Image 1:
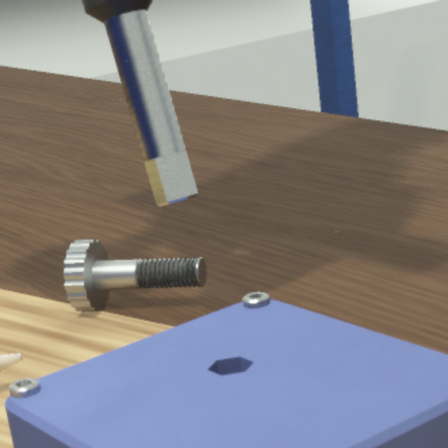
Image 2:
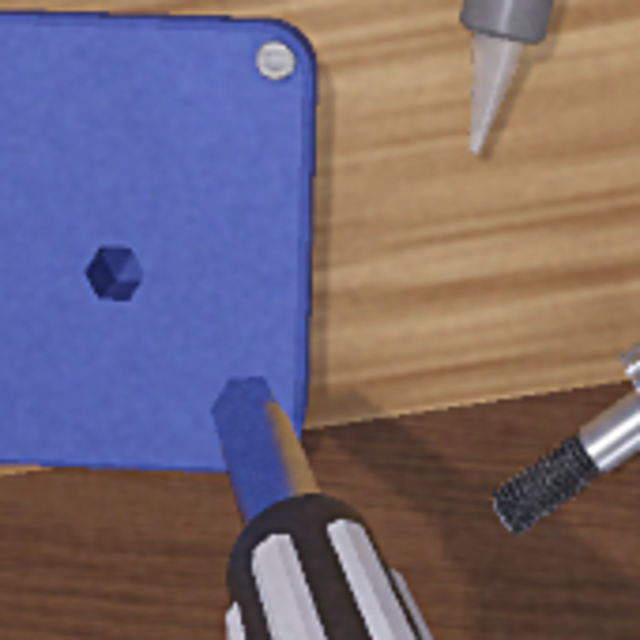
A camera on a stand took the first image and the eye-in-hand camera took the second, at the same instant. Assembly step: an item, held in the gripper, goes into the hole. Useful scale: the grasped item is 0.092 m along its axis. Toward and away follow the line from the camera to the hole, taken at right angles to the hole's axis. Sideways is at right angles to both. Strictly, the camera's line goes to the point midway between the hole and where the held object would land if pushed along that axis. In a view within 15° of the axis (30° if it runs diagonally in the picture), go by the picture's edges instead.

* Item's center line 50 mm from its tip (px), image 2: x=315, y=605
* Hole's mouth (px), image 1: x=230, y=365
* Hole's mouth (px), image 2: x=114, y=273
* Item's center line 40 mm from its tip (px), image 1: x=125, y=17
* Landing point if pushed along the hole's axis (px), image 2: x=271, y=335
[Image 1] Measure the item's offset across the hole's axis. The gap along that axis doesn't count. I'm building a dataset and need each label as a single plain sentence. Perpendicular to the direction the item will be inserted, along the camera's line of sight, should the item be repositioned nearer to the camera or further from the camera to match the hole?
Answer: It should be repositioned nearer to the camera.
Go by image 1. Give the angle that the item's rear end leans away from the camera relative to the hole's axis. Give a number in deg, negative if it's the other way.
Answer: 14
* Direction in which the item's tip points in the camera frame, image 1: [0.27, 0.96, 0.12]
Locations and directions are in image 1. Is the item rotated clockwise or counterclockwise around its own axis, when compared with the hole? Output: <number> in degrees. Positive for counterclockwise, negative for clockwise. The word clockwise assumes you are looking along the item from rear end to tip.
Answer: 0
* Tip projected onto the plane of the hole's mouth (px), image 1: x=196, y=326
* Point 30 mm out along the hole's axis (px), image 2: x=60, y=335
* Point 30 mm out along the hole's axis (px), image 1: x=211, y=224
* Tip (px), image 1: x=178, y=201
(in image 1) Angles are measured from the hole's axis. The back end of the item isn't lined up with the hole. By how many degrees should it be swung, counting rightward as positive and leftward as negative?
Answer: +8°
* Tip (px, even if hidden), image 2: x=245, y=405
